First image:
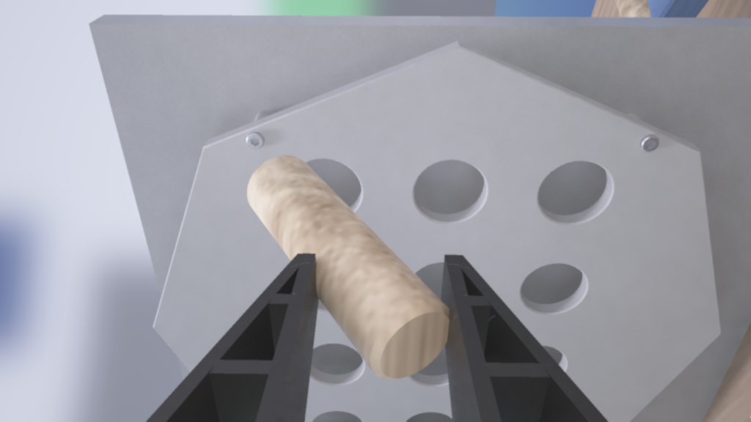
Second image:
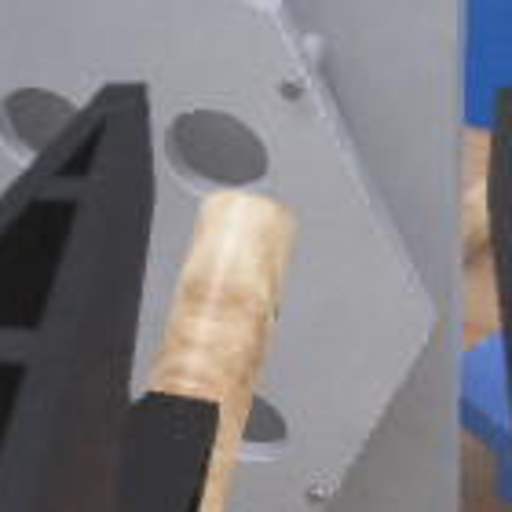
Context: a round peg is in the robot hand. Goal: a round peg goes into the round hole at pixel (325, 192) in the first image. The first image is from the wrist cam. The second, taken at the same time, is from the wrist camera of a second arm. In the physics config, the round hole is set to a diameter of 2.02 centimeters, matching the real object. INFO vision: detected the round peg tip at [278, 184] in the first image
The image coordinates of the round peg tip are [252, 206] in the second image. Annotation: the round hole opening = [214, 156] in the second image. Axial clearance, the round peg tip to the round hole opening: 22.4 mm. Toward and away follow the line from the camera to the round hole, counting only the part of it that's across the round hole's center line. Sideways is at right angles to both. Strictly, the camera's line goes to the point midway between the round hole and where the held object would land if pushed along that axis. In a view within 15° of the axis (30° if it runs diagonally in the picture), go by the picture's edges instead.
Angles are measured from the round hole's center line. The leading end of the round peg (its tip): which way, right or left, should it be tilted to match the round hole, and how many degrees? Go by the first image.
Right, 31°
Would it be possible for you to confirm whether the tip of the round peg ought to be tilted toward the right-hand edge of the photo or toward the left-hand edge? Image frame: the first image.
It ought to be tilted toward the right-hand edge.
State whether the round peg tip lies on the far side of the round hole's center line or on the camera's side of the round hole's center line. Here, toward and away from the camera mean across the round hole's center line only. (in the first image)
Camera's side
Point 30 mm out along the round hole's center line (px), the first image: [314, 256]
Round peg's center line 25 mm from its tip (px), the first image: [327, 241]
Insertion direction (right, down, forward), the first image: [0.01, -0.54, 0.84]
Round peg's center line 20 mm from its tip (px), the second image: [218, 325]
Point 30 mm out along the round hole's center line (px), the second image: [154, 262]
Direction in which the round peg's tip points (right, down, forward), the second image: [0.25, -0.86, 0.45]
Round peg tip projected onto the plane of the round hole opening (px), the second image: [290, 129]
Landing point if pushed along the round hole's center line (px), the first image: [291, 142]
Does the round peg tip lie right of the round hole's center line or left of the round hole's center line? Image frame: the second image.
Right
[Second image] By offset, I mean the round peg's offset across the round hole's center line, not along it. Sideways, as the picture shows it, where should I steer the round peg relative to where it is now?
Further left
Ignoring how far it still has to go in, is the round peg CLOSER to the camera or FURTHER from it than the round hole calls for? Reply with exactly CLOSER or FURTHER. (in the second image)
CLOSER
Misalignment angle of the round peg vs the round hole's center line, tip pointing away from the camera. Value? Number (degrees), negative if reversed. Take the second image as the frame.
-30
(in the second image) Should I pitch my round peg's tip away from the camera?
Yes.
